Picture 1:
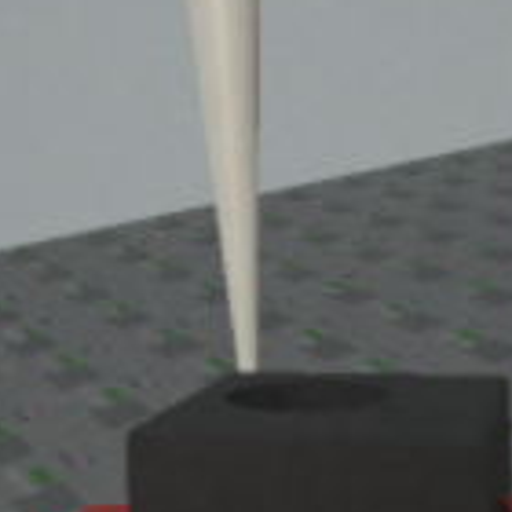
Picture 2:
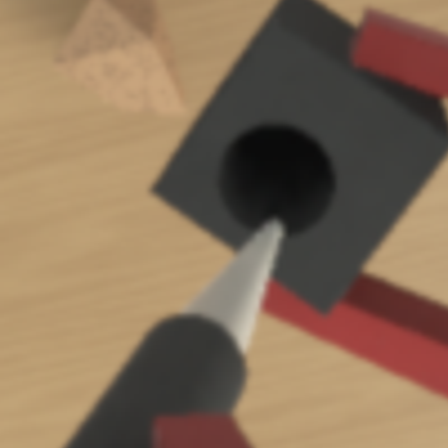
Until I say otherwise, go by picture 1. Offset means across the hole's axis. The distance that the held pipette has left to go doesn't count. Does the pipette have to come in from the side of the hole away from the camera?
No
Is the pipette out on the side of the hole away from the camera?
No
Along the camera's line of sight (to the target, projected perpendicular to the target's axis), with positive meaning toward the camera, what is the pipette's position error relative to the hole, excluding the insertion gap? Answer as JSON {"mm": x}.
{"mm": 1.8}
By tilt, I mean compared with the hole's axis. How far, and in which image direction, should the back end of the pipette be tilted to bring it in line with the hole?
2.4° to the right
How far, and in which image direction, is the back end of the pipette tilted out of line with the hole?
2.4° to the left
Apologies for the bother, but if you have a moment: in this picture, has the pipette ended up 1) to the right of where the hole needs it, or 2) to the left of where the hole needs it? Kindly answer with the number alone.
2
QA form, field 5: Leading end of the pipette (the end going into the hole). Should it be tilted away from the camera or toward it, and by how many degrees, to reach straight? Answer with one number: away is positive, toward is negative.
5.1°
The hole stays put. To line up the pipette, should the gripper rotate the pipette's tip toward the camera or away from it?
Rotate the tip 5.1° away from the camera.
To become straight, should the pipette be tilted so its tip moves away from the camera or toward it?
It should be tilted so its tip moves away from the camera.
